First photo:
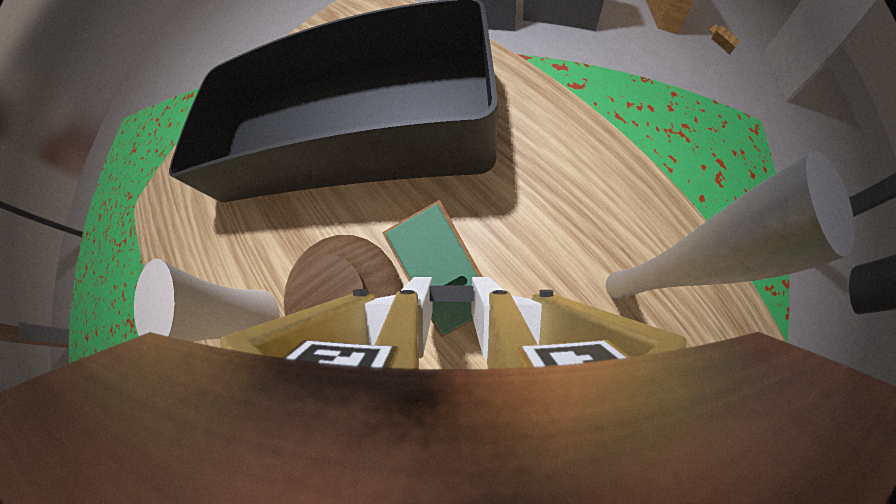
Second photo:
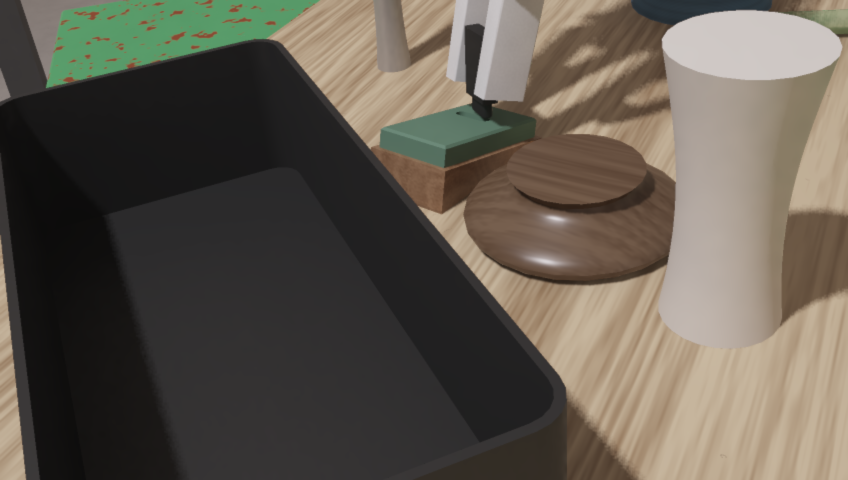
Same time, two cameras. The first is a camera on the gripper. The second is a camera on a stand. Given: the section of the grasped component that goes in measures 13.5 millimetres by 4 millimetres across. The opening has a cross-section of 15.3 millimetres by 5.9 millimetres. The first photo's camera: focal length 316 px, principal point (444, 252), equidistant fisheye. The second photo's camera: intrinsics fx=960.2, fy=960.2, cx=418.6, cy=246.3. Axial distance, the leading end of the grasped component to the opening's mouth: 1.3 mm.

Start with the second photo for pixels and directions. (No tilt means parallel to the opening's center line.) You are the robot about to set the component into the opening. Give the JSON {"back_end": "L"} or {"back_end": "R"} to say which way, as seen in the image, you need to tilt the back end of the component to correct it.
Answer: {"back_end": "R"}
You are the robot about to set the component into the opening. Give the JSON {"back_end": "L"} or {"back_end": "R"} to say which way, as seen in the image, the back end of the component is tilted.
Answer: {"back_end": "L"}
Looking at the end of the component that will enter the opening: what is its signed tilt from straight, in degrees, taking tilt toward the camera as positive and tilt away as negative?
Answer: -6°
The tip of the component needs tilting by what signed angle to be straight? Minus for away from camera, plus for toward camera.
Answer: +6°
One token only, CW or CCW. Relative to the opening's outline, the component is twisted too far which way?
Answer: CW
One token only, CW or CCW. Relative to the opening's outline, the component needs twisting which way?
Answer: CCW
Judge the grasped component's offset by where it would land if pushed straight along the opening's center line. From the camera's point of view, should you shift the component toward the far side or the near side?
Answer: The near side
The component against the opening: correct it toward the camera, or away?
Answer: toward the camera
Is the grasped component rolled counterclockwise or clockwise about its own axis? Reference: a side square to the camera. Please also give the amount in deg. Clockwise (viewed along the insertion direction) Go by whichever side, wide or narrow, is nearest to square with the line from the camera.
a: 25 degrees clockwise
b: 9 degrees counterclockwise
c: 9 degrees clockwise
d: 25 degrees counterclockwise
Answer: d
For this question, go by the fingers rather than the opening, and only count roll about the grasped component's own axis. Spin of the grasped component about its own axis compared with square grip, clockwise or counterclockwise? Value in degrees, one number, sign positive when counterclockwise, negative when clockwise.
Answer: 0
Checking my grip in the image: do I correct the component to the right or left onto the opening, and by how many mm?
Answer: Left, 3.5 mm
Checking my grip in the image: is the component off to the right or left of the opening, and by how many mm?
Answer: Right, 3.5 mm
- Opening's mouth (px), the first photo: (453, 286)
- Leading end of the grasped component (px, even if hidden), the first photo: (453, 294)
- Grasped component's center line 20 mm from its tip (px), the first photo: (452, 294)
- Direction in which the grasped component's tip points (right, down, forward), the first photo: [0.06, 0.14, 0.99]
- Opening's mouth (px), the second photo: (472, 116)
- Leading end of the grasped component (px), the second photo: (482, 112)
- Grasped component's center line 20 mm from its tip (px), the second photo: (481, 64)
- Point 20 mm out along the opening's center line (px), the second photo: (477, 66)
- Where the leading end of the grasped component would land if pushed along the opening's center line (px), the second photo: (481, 116)
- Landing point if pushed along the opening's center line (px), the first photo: (453, 294)
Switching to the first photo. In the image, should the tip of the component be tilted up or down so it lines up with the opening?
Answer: up
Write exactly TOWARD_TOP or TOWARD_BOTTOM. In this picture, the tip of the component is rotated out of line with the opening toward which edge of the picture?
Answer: TOWARD_BOTTOM
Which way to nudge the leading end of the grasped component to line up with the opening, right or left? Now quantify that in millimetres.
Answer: 0.0 mm
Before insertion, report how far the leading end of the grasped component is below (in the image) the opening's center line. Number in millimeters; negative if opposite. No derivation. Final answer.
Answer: 3.9
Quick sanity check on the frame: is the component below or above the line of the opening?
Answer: Below
